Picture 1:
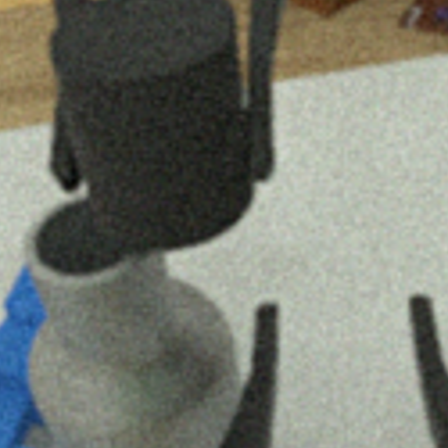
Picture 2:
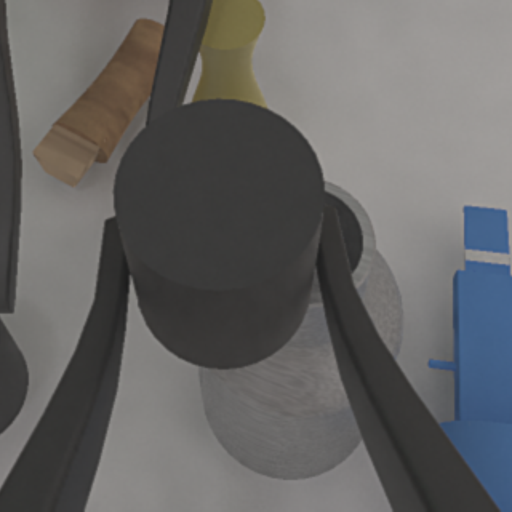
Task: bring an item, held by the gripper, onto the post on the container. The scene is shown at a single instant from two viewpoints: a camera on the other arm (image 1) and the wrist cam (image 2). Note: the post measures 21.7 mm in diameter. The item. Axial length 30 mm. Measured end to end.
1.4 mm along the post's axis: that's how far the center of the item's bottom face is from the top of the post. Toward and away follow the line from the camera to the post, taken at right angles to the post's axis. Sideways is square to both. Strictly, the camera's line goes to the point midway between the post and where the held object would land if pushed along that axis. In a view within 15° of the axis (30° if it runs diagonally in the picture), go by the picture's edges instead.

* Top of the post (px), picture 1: (88, 234)
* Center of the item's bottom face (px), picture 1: (173, 194)
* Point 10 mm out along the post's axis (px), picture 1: (73, 185)
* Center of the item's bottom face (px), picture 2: (223, 281)
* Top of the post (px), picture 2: (305, 238)
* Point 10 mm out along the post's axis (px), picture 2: (309, 209)
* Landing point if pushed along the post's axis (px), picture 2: (224, 284)
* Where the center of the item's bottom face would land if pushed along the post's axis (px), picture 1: (174, 201)
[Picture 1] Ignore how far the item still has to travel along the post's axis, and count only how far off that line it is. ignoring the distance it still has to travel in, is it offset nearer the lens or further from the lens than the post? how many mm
further from the lens, 2.4 mm
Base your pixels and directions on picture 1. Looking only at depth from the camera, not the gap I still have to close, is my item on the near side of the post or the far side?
It's on the far side.
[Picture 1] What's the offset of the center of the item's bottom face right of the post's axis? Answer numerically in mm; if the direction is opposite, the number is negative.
+14.5
